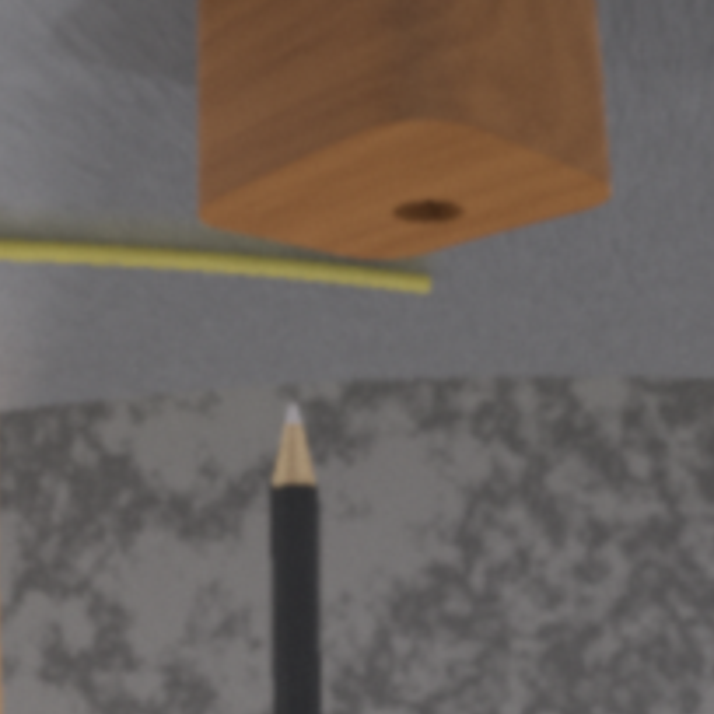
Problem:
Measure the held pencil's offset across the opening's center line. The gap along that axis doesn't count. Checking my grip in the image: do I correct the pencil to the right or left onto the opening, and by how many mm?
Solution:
Right, 20 mm

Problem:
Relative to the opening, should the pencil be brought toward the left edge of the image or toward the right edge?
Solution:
It should be brought toward the right edge.
